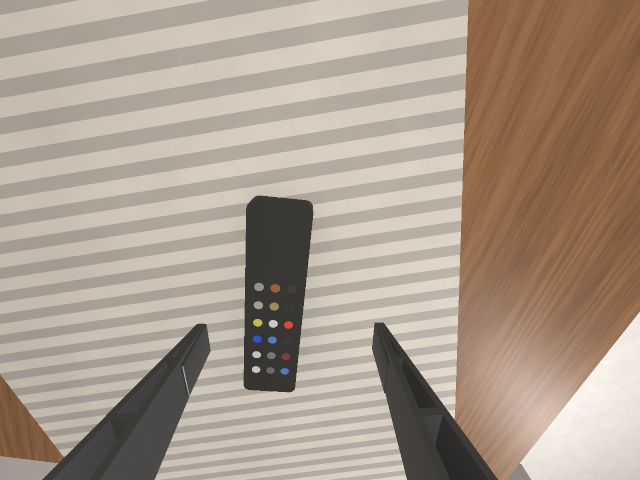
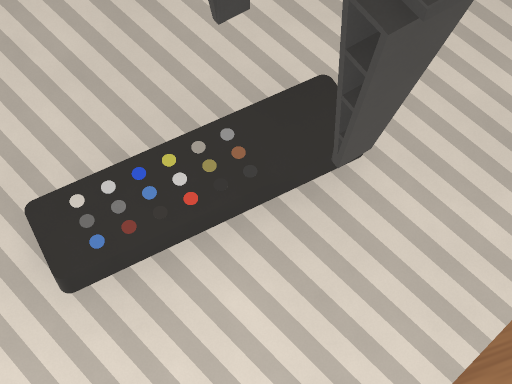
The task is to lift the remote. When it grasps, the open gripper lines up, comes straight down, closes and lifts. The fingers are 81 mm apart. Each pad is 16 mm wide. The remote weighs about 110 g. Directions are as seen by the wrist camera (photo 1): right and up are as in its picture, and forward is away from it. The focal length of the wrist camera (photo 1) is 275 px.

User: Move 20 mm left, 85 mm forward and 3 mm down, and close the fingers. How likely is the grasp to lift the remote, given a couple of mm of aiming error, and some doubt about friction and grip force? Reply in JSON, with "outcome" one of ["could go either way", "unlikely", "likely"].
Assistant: {"outcome": "likely"}

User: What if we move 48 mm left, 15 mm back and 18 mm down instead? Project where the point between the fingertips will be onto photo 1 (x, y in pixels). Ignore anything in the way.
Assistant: (180, 389)

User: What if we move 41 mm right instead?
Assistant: (375, 336)

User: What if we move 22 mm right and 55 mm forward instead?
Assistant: (331, 308)

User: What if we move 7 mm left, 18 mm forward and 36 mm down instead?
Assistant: (282, 389)
